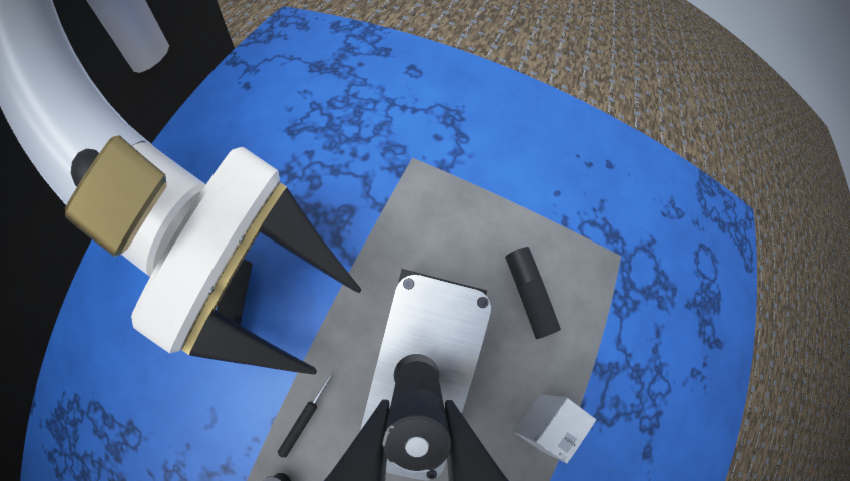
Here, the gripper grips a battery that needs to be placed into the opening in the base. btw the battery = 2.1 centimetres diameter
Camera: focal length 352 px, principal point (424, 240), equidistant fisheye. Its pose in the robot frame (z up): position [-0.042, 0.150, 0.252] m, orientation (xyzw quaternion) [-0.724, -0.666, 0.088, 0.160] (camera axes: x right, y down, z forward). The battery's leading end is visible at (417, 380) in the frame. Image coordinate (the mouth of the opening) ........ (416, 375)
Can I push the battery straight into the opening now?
Yes. It's lined up and straight, so guide it straight in.

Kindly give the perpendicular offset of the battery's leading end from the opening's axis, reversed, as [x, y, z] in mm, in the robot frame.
[-0.9, -0.4, 0.2]

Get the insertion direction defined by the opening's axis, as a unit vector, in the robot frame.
[-0.25, 0.09, -0.96]

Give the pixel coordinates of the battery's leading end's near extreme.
(417, 360)

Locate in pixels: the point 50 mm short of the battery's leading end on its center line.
(417, 420)

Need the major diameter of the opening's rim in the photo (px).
46 px

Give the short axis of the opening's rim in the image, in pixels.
43 px

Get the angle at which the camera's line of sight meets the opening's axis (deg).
16.4 degrees

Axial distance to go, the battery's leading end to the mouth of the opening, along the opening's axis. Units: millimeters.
7 mm

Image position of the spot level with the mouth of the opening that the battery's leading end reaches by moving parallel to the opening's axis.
(417, 377)

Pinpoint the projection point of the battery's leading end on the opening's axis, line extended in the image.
(416, 379)
